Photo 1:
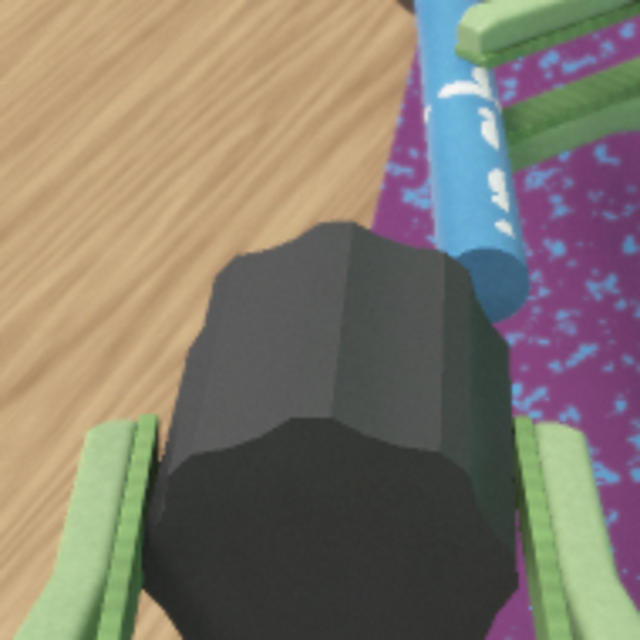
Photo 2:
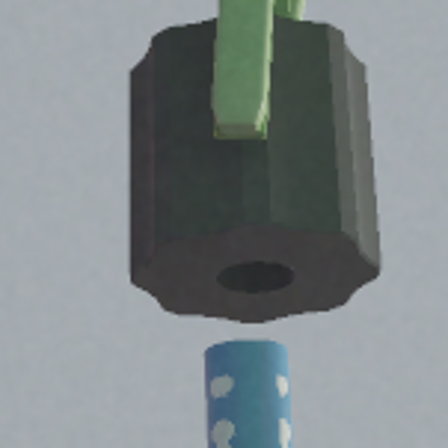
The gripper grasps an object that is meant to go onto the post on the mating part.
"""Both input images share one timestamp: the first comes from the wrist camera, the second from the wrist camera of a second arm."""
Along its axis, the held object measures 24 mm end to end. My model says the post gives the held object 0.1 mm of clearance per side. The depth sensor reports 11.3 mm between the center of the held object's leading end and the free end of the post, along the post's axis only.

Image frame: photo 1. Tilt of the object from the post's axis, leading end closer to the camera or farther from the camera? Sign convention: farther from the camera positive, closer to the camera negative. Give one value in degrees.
0
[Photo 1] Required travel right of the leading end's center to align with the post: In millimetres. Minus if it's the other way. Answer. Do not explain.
+11.5
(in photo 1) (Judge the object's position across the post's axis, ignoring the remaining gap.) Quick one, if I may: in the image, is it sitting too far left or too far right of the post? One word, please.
left
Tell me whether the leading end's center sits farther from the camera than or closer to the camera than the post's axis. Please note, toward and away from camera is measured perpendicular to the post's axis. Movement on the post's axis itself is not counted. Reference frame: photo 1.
closer
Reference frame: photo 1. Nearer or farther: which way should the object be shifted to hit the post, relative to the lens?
Farther
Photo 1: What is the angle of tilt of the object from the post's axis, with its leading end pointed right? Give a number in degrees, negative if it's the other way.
+4
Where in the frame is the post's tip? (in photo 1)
[485, 286]
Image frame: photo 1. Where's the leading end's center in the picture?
[348, 357]
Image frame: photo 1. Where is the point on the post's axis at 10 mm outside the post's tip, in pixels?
[494, 358]
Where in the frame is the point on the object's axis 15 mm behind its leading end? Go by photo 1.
[335, 485]
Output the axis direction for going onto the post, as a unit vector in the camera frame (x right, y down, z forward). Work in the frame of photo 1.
[0.02, -0.38, 0.93]
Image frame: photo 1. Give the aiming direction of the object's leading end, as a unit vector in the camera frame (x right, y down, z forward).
[0.08, -0.37, 0.92]
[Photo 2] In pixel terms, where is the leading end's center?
[256, 277]
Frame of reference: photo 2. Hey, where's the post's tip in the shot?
[245, 351]
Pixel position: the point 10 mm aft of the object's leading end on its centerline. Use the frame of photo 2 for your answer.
[252, 189]
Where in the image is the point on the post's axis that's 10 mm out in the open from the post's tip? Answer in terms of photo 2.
[241, 249]
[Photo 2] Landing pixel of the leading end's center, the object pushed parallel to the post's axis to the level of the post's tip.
[261, 385]
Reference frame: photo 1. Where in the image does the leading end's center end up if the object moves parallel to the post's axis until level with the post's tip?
[348, 277]
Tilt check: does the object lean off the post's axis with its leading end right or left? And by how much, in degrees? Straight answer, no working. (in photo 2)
0°
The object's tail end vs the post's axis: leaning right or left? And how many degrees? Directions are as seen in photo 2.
0°
